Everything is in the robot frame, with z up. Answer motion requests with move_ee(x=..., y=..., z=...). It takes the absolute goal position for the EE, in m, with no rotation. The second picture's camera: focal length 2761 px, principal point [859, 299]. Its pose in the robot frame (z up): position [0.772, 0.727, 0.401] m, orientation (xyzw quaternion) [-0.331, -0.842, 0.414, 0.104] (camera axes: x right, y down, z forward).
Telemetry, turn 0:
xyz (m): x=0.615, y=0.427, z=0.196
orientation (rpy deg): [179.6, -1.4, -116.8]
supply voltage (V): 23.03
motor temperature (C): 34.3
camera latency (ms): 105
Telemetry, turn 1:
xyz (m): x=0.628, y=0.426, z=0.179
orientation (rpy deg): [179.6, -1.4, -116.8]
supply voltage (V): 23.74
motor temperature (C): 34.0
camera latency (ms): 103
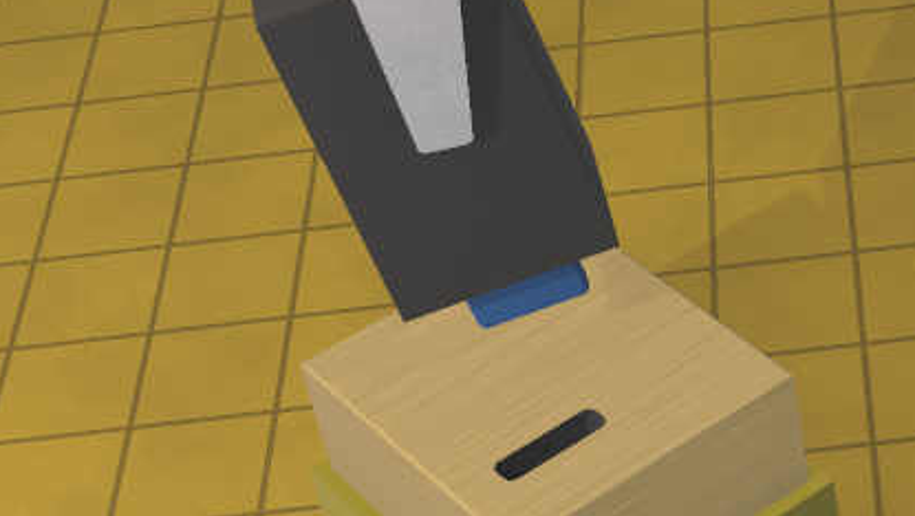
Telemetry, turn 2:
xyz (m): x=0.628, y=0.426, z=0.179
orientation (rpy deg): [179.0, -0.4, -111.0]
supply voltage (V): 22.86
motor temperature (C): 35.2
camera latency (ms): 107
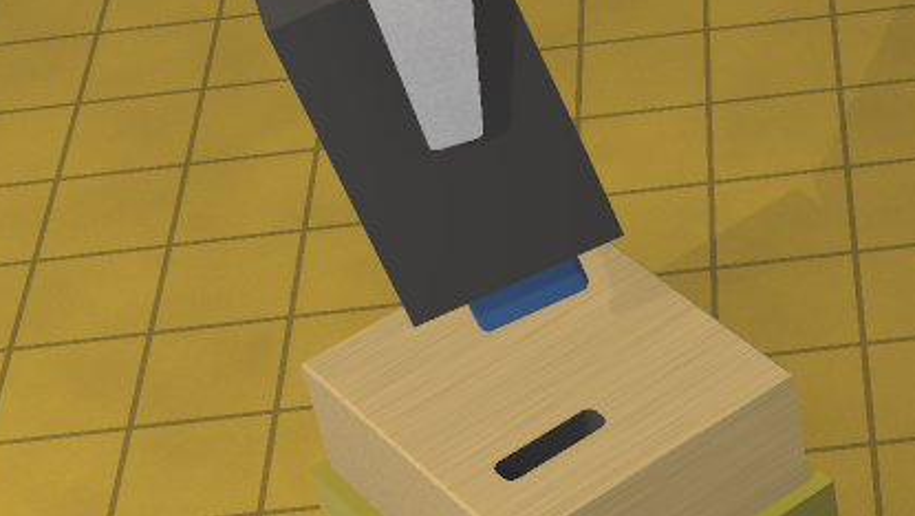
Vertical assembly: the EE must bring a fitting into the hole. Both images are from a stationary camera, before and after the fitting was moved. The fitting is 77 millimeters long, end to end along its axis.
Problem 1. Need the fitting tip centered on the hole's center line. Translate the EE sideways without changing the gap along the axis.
move_ee(x=0.630, y=0.425, z=0.179)
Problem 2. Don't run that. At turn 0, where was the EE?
x=0.615, y=0.427, z=0.196
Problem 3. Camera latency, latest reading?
107 ms
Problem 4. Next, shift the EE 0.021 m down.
move_ee(x=0.628, y=0.426, z=0.158)
